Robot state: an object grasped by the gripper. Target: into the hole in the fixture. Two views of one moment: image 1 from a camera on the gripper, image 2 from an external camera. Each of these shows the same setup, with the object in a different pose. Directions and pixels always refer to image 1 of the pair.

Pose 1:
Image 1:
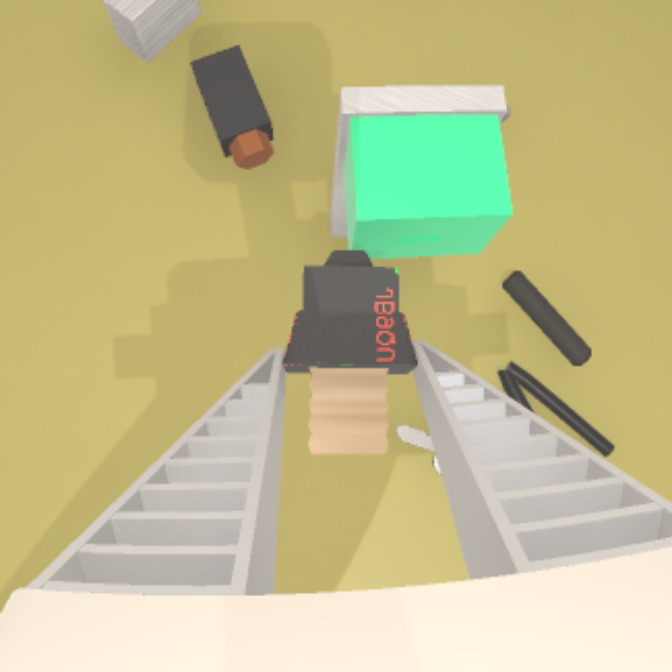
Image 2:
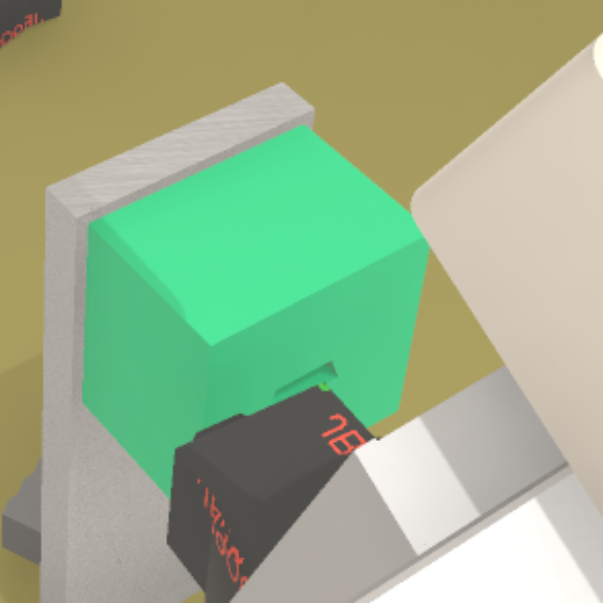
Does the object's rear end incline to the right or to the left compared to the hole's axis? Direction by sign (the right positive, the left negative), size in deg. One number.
-4
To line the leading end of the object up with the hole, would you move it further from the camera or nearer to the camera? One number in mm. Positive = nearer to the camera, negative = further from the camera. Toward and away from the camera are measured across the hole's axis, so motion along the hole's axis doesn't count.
-10.6
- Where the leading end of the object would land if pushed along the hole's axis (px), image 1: (348, 234)
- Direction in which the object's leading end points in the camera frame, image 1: [0.00, -0.96, 0.27]

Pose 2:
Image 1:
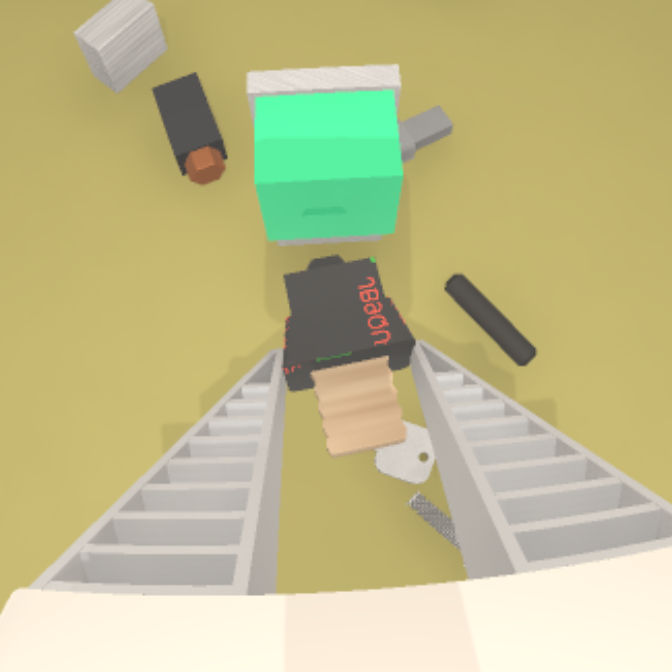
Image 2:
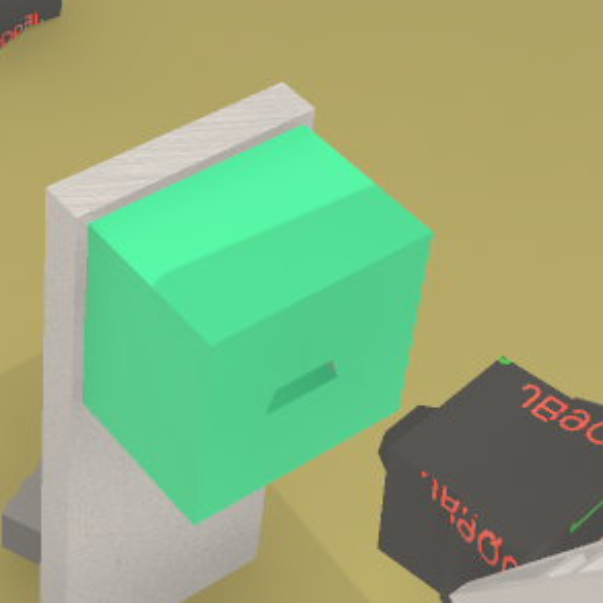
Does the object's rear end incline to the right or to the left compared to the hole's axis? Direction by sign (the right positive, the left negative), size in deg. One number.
9
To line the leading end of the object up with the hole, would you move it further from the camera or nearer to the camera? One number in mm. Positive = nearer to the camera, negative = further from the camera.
-10.9
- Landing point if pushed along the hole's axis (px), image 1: (321, 194)
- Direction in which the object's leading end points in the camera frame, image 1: [-0.22, -0.88, 0.43]

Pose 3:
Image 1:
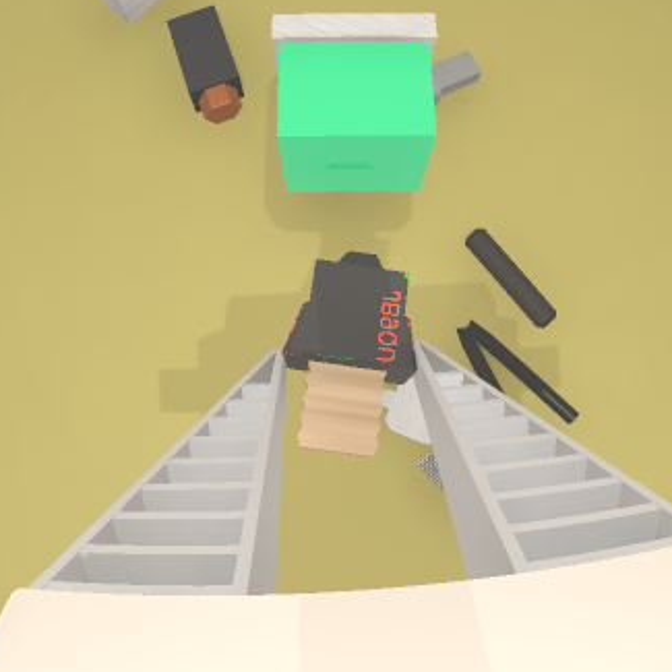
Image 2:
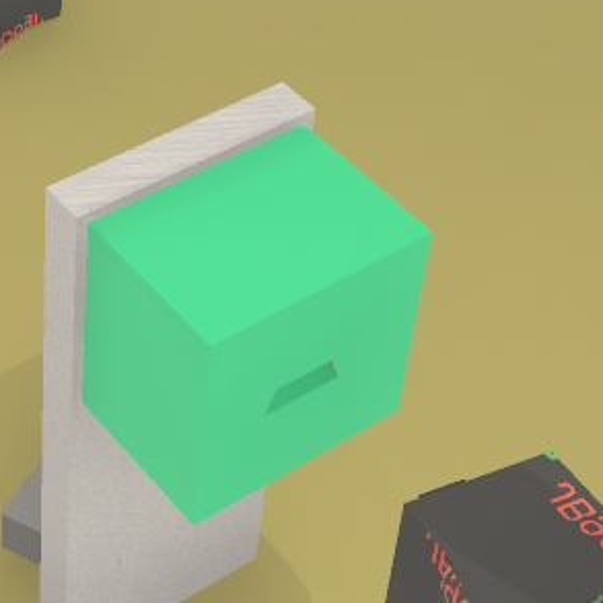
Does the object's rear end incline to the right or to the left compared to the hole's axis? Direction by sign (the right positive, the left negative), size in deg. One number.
-9
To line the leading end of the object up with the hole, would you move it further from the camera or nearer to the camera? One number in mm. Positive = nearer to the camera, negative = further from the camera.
0.3
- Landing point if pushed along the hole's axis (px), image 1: (359, 166)
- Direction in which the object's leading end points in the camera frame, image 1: [0.13, -0.93, 0.35]

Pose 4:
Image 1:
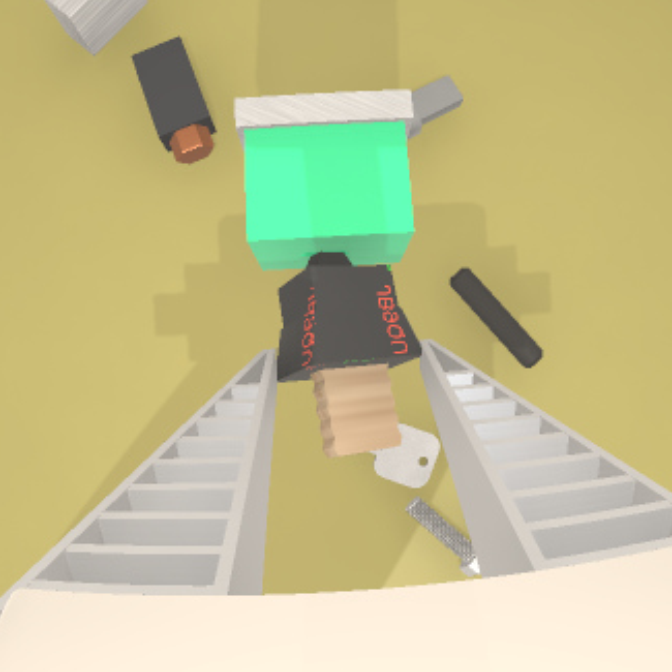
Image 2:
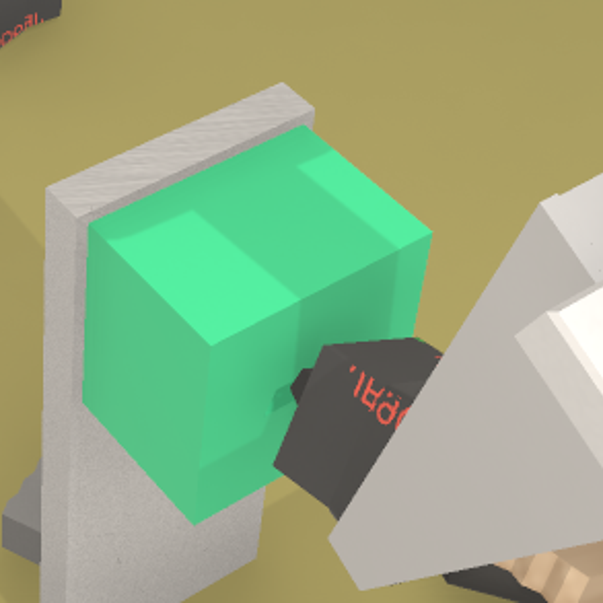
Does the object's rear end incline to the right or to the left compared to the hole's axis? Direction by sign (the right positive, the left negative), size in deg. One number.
6
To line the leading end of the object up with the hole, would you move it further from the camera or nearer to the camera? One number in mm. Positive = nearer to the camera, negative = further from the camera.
-1.8
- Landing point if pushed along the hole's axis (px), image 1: (329, 251)
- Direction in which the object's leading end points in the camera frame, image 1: [-0.18, -0.94, 0.29]

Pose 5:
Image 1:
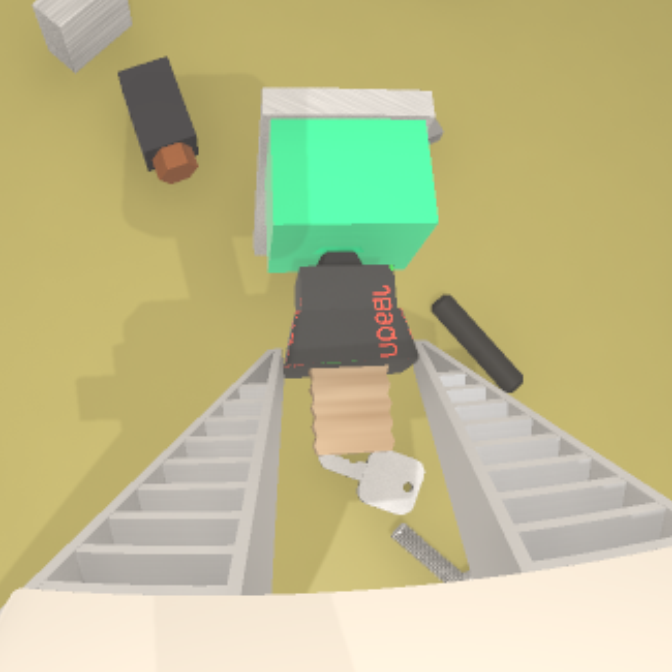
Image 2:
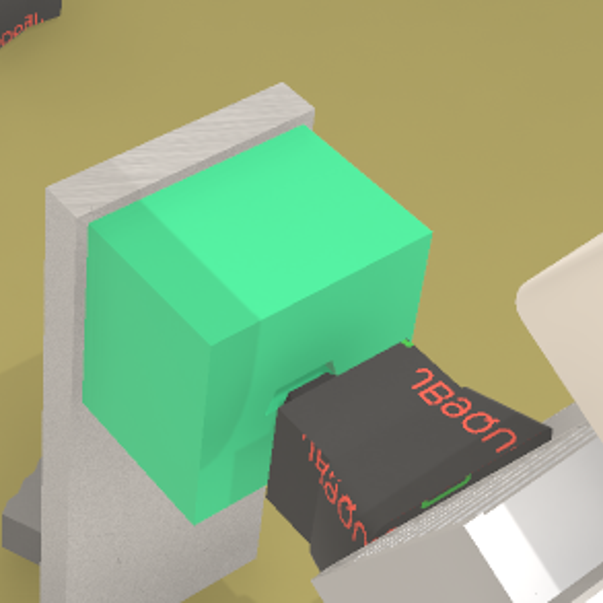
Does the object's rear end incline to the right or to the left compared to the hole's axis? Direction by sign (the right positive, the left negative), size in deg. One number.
0
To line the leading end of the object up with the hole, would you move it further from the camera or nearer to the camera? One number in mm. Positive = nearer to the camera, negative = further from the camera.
0.0
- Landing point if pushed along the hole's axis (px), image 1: (340, 249)
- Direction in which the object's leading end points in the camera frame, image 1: [-0.07, -0.95, 0.31]

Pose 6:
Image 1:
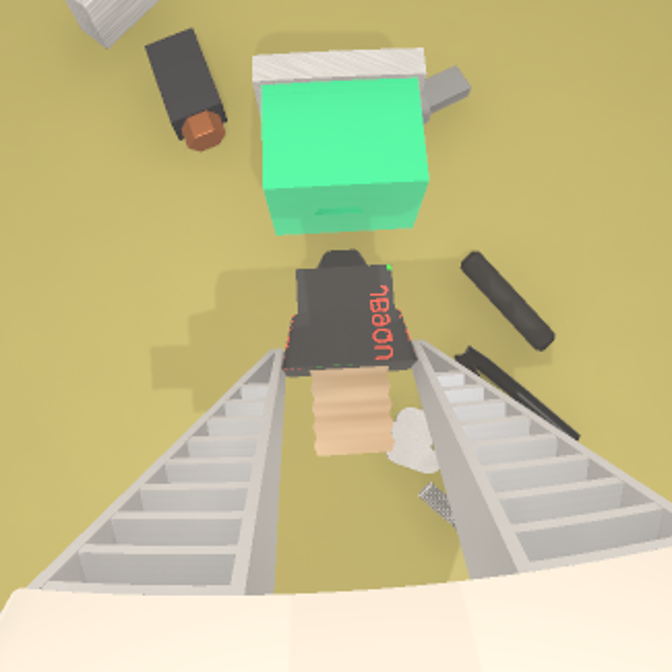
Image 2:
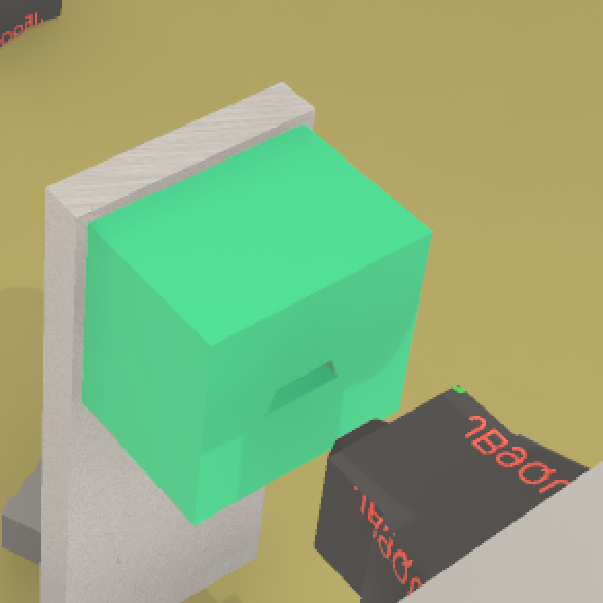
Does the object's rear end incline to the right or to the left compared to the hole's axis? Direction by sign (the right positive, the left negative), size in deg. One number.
0
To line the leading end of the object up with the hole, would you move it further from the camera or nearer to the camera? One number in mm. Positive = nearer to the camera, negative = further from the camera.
0.0
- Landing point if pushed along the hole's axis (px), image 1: (339, 210)
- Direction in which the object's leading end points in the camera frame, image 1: [-0.07, -0.96, 0.26]
